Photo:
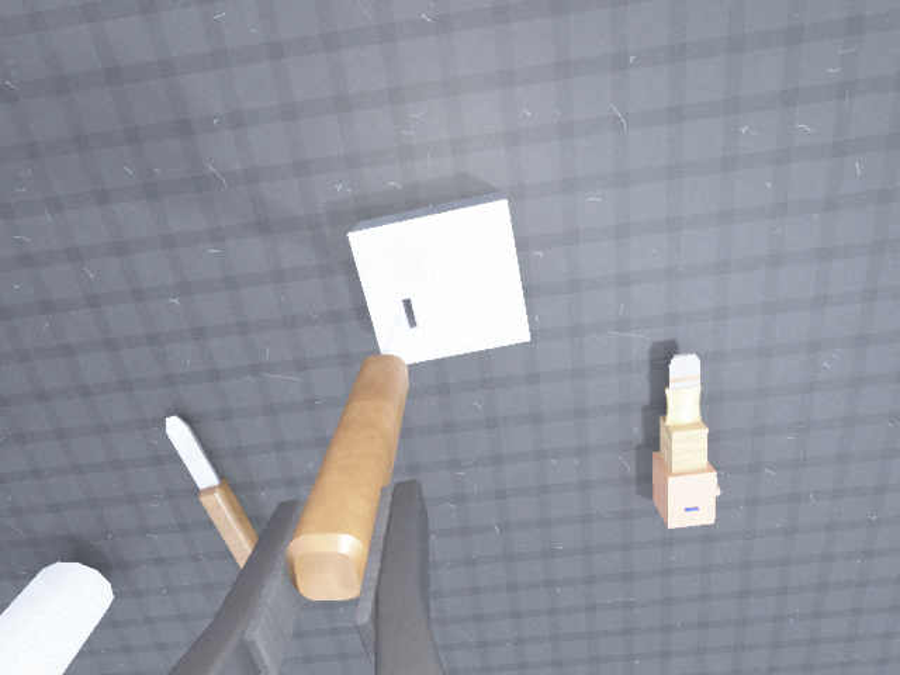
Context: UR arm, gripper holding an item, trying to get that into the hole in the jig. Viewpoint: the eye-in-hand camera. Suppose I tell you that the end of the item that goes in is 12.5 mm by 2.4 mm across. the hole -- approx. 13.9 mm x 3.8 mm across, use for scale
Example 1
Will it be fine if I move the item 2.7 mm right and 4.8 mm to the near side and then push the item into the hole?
No. That move goes the wrong way. Turn the item 10° counterclockwise, as seen from its rear end. Shift the item 2.7 mm right and 4.8 mm to the far side. Then push it straight in.

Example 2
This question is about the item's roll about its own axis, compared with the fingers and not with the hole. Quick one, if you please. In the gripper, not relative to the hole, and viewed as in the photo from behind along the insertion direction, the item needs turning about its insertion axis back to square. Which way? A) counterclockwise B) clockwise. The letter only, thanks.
A

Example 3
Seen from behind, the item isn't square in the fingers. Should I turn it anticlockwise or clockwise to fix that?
anticlockwise

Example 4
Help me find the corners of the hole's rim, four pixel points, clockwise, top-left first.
[401, 300], [409, 298], [417, 327], [409, 328]

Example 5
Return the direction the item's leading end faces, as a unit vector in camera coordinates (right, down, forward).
[0.01, -0.37, 0.93]

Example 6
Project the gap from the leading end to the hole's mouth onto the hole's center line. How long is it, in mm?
26.6 mm

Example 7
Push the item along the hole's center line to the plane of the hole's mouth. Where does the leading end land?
[406, 302]
